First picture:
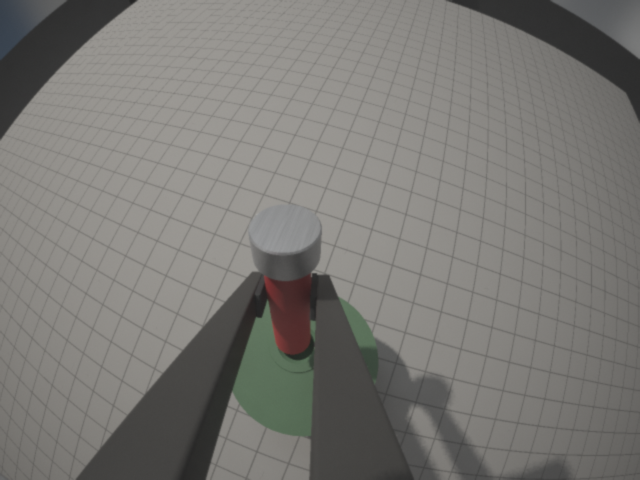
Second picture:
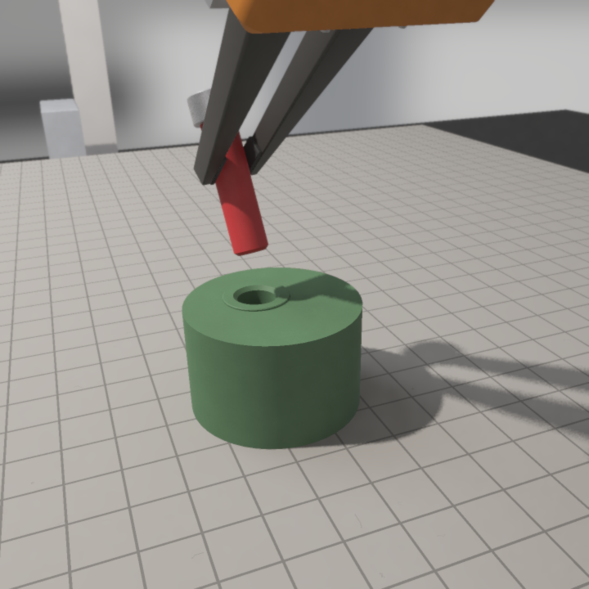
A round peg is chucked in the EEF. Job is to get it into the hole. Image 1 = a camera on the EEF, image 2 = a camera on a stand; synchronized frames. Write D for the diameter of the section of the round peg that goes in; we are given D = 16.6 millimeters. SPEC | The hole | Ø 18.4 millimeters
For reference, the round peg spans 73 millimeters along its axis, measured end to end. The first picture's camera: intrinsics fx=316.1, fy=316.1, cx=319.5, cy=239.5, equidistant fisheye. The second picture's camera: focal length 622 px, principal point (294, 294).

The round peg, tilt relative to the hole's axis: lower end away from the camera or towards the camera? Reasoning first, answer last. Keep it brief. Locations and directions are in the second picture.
If it were straight, the round peg would be seen about 69° from end-on
It's seen about 88° from end-on
Its upper end leans 88 - 69 = 19° away from the camera, so its lower end points towards the camera
So: Towards
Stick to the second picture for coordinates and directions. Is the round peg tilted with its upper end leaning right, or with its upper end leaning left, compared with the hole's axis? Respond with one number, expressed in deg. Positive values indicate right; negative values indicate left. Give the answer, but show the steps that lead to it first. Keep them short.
Lower end at (252, 252)
30 mm back along its center line: (235, 188)
If it were straight, that would be at (249, 189)
The difference has a component of 13.8 px left
At about 2.23 px/mm, that's 13.8 / 2.23 = 6.2 mm
Its upper end leans asin(6.2 / 30) = 12° that way, so its lower end points right
So: -12
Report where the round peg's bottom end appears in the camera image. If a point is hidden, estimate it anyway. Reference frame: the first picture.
(292, 340)
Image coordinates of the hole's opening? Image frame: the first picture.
(297, 343)
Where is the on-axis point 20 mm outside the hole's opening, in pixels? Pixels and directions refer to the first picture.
(295, 340)
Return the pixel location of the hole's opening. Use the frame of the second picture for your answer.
(256, 294)
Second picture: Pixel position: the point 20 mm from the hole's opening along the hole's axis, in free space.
(254, 255)
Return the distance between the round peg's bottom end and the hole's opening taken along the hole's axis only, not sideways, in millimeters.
21.7
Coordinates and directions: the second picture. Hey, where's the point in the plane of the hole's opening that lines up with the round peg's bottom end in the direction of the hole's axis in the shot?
(254, 295)
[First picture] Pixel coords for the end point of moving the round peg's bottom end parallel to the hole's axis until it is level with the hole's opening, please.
(295, 343)
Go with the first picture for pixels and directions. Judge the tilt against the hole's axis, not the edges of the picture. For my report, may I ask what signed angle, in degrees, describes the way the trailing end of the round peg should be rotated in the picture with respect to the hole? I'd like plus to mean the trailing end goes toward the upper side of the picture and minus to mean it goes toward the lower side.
-22°
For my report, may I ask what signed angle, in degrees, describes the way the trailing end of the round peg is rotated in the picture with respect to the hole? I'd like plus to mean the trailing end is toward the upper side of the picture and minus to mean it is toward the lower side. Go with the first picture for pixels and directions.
+22°
